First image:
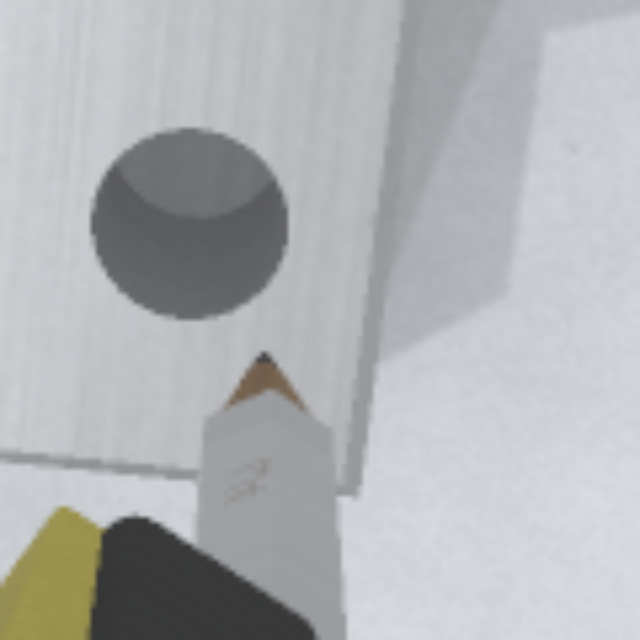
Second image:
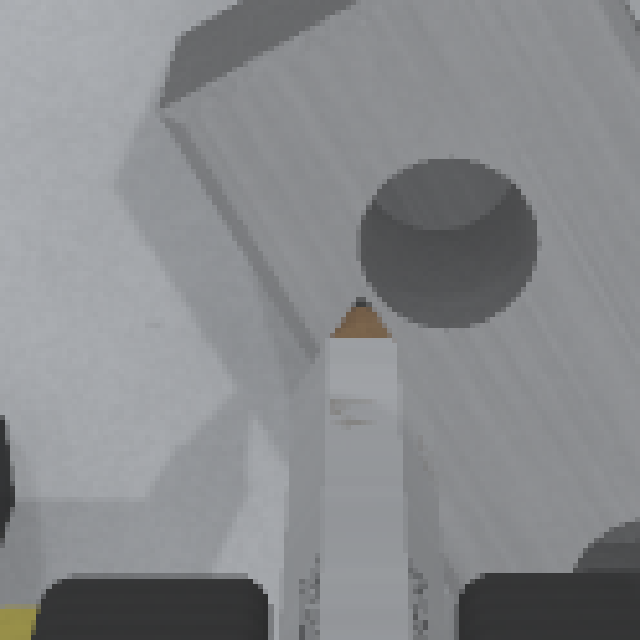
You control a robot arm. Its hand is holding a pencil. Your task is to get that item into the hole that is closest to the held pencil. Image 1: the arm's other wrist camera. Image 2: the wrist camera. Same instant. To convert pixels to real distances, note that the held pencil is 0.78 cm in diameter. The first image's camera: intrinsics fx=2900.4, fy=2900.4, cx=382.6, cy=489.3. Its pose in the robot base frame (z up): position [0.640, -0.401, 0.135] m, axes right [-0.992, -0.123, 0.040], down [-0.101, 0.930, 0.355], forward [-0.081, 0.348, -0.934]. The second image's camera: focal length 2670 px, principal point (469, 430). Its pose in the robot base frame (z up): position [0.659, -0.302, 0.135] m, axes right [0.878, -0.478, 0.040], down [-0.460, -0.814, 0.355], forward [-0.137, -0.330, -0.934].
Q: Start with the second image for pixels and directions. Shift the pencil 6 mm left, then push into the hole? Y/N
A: No. That move goes the wrong way. Move the pencil 6 mm right. Then push it straight in.
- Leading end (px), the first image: (264, 358)
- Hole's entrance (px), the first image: (190, 225)
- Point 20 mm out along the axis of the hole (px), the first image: (182, 321)
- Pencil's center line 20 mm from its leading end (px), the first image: (264, 478)
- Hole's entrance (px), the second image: (448, 244)
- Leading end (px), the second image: (361, 303)
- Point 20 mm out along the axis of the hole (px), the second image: (459, 337)
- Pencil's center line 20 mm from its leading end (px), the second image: (362, 413)
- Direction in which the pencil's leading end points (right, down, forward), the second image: [-0.04, -0.35, 0.93]
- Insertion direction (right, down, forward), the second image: [-0.04, -0.35, 0.93]
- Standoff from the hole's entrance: 15 mm
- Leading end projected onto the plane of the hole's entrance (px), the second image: (360, 237)
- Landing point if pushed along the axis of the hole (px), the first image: (263, 285)
